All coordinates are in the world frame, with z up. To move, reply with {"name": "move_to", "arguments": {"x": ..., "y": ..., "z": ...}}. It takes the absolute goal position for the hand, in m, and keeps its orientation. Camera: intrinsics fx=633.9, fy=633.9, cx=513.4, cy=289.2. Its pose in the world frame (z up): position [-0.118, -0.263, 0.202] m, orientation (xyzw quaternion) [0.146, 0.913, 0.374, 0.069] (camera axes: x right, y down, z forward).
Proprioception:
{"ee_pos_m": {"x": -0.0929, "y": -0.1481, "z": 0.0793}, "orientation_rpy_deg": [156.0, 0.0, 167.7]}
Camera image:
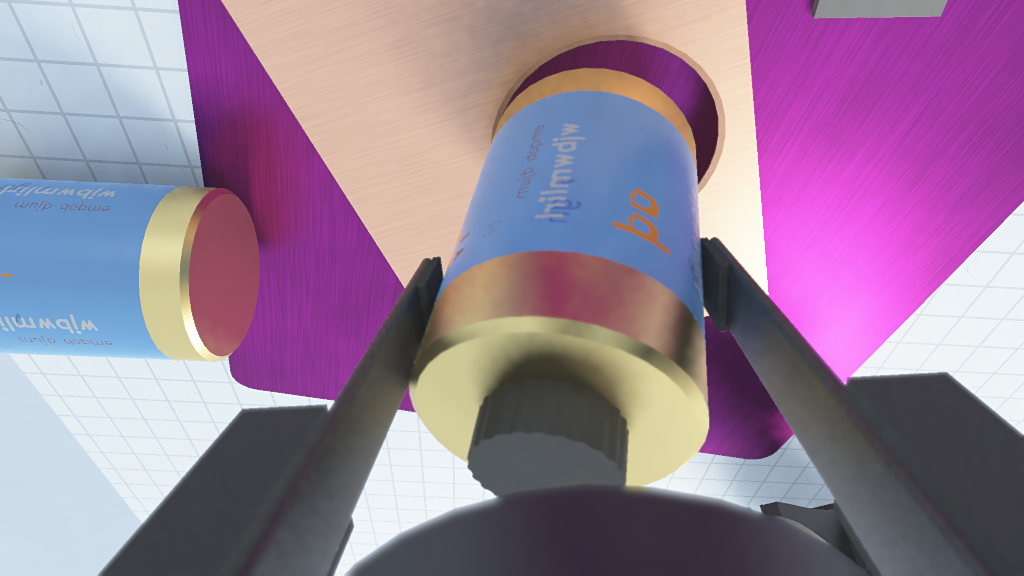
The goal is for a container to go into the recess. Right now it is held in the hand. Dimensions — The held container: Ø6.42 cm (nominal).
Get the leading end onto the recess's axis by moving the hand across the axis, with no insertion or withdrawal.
{"name": "move_to", "arguments": {"x": -0.0978, "y": -0.1459, "z": 0.0793}}
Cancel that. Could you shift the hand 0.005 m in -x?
{"name": "move_to", "arguments": {"x": -0.0979, "y": -0.1481, "z": 0.0793}}
